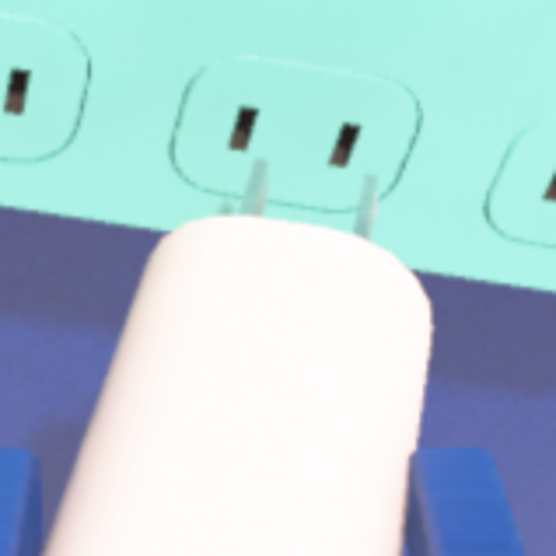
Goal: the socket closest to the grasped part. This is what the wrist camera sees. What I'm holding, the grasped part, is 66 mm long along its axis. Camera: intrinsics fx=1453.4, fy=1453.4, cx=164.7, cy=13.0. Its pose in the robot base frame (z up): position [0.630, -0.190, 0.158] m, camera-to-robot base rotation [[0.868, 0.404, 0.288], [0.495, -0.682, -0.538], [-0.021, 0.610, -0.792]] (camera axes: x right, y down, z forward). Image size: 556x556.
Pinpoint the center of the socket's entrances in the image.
(294, 137)
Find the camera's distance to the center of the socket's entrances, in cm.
17.8 cm
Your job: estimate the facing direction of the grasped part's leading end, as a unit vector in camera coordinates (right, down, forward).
[0.24, -0.57, 0.79]
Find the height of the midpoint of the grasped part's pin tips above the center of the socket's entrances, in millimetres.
9.4 mm
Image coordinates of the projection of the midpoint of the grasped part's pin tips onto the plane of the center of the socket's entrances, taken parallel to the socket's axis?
(311, 130)
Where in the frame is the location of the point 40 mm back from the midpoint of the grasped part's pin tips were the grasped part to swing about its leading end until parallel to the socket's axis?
(341, 483)
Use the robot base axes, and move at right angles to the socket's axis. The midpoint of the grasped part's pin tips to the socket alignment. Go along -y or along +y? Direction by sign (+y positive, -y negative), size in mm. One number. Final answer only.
-2.0
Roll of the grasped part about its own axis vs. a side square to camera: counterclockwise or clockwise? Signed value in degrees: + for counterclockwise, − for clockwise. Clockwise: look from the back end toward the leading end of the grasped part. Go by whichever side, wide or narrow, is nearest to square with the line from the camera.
+8
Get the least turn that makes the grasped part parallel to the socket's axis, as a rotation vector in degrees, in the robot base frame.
[-5, 12, 0]
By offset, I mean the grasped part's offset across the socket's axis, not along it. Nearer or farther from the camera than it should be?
nearer
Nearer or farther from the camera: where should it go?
farther
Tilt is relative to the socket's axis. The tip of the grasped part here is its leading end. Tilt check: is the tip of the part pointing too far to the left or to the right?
right
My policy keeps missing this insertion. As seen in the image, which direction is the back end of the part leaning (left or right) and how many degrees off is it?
Left, 13 degrees
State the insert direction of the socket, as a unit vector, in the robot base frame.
[0.00, 0.00, -1.00]
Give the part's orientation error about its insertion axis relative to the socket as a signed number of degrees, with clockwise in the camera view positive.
-13°
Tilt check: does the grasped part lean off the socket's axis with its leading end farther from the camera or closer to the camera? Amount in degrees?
farther, 3°
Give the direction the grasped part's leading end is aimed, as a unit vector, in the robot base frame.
[0.21, 0.08, -0.97]
